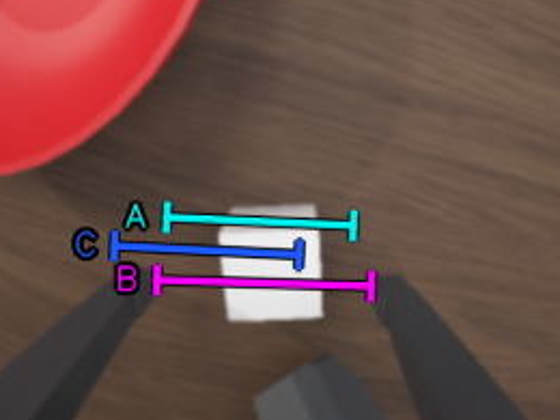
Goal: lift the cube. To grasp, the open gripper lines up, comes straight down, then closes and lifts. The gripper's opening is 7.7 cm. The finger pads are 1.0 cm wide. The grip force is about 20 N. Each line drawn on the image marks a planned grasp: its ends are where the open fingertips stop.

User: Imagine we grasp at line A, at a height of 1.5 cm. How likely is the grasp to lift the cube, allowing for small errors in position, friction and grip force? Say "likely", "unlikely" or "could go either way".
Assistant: likely
